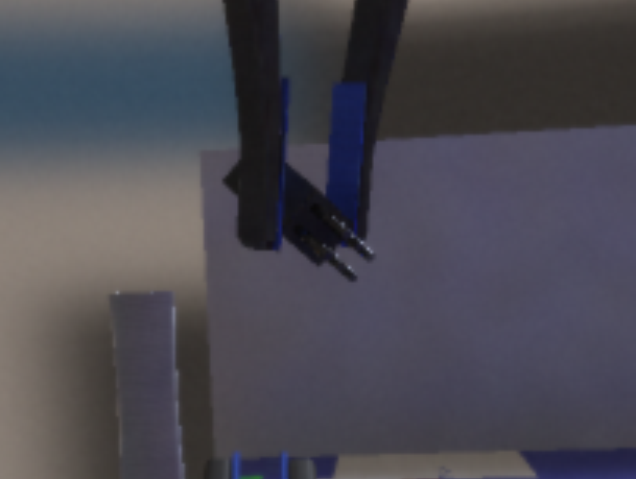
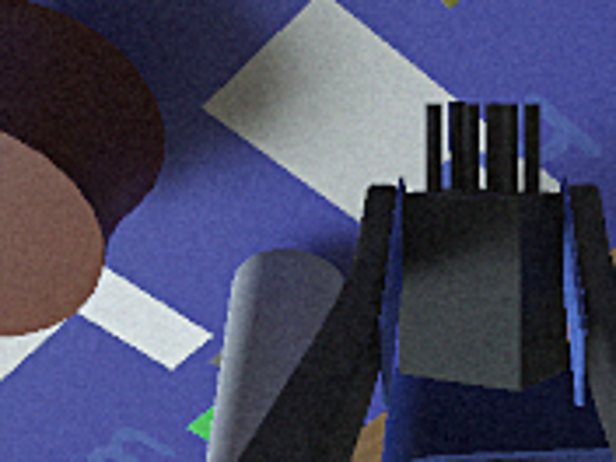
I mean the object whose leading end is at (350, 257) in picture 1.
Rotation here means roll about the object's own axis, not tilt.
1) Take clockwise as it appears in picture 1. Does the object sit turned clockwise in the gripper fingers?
Yes
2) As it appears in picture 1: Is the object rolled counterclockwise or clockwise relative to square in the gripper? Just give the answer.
Clockwise
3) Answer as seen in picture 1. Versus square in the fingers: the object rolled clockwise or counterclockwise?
Clockwise
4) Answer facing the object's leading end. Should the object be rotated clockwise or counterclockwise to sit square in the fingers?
Counterclockwise
